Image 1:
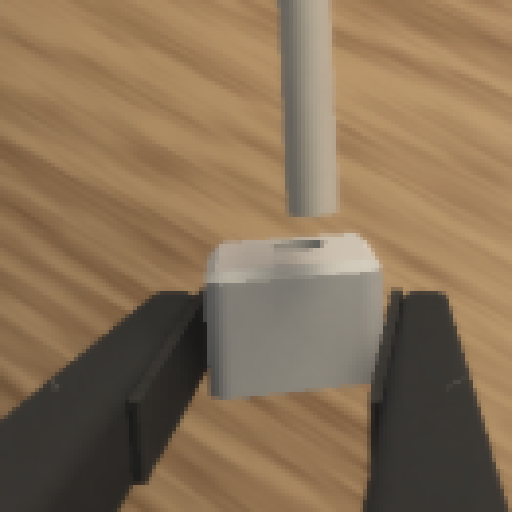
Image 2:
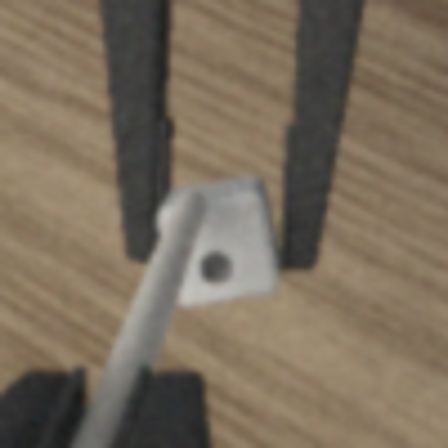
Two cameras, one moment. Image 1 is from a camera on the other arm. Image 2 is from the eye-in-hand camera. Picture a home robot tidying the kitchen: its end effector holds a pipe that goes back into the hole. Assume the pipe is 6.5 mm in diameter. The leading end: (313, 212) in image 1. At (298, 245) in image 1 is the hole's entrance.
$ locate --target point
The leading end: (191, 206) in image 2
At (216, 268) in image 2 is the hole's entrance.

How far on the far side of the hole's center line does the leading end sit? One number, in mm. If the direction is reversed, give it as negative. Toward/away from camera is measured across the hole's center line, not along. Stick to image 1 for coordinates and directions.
-16

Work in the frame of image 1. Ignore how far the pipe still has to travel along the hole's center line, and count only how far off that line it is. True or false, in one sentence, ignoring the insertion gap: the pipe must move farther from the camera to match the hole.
True, it must move farther from the camera.

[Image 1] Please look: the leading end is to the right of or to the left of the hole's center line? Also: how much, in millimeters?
2 mm right

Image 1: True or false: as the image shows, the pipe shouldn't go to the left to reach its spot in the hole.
False

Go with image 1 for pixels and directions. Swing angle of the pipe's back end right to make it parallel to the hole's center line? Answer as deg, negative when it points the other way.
0
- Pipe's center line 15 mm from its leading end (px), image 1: (308, 94)
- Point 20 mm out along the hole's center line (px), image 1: (292, 105)
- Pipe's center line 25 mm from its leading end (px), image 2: (177, 243)
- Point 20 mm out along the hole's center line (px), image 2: (207, 301)
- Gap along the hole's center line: 7 mm
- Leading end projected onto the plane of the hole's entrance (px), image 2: (195, 196)
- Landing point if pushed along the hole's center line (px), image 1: (315, 268)

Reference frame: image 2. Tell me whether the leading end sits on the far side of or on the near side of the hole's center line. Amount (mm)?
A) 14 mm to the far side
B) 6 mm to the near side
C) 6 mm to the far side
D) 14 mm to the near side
D

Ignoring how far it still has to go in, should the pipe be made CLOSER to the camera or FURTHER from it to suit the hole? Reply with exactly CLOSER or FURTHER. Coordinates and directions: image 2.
FURTHER
